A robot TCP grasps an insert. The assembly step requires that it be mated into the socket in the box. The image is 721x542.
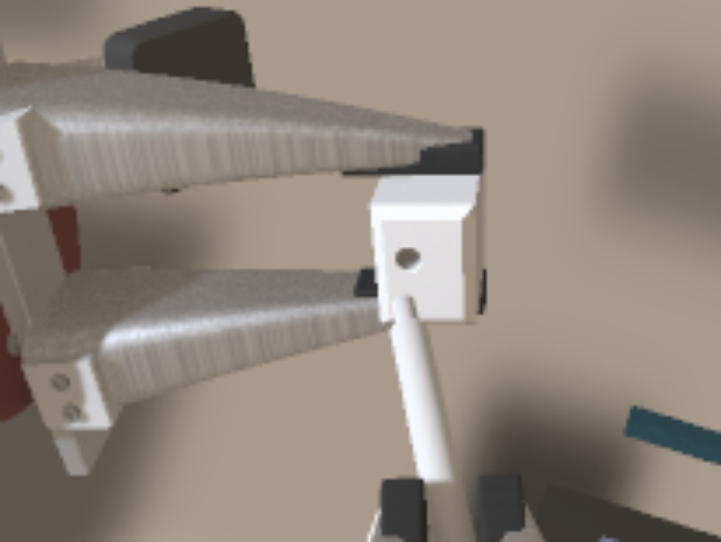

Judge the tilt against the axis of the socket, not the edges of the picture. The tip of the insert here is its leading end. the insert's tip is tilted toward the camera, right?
yes

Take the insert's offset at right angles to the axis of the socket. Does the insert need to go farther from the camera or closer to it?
Closer to the camera, by 2.8 mm.

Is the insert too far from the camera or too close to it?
Too far from the camera, by 2.8 mm.

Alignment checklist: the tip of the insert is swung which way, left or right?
left
